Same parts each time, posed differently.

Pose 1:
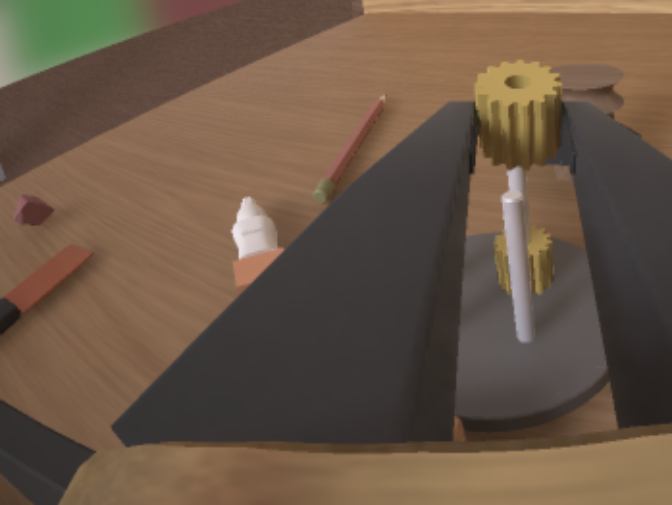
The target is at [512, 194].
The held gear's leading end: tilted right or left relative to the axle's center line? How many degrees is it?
left, 2°

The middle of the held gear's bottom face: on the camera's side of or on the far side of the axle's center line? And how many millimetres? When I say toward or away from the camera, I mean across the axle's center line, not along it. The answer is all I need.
camera's side, 1 mm

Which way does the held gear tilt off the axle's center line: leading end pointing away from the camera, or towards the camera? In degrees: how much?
away, 12°

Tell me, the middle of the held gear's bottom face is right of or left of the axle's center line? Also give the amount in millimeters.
right, 3 mm

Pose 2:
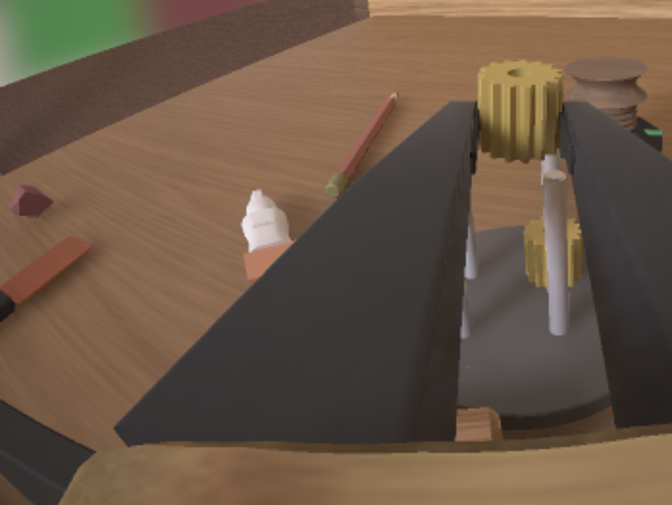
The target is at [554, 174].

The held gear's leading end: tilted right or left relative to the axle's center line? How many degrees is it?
left, 4°

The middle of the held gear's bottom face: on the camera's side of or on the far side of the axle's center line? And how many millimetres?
0 mm

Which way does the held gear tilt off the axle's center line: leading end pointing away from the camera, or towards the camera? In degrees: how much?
away, 1°

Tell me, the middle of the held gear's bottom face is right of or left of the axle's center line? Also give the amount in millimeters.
left, 9 mm

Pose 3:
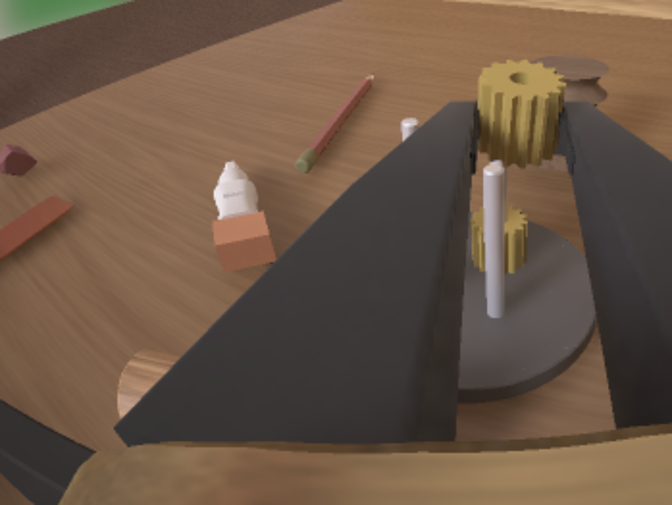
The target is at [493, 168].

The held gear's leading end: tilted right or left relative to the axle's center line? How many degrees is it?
left, 3°

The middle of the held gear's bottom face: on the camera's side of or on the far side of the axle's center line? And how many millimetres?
camera's side, 9 mm

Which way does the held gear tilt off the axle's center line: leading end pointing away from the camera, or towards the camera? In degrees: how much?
away, 7°

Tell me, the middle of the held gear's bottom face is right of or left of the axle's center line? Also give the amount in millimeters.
right, 6 mm

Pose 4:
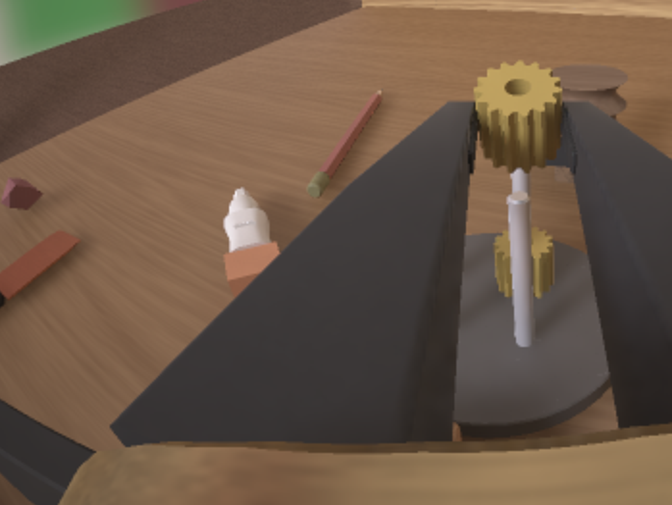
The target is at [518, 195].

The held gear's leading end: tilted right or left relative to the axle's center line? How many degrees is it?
right, 1°

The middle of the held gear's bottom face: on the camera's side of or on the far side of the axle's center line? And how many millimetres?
far side, 4 mm

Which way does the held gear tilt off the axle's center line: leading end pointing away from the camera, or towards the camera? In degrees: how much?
away, 18°

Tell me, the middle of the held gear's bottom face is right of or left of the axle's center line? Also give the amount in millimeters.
right, 1 mm

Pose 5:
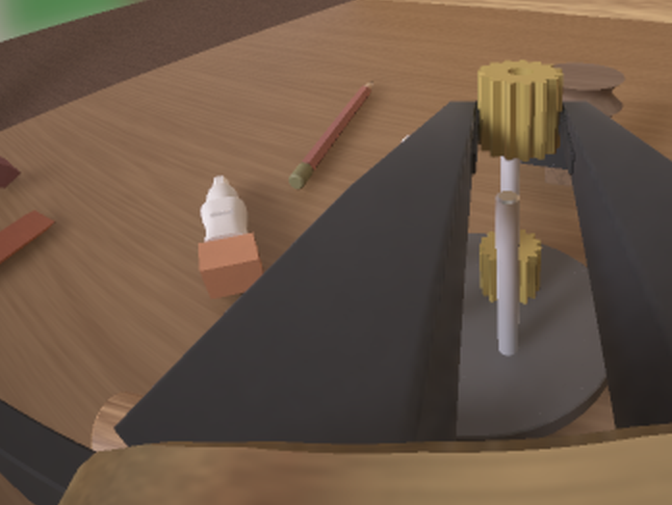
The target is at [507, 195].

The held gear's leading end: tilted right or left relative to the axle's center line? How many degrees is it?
0°

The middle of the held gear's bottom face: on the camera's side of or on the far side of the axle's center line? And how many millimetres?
far side, 8 mm

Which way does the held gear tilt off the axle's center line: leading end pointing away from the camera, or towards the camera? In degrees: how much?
towards, 2°

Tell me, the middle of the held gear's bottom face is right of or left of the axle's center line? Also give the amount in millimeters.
right, 3 mm
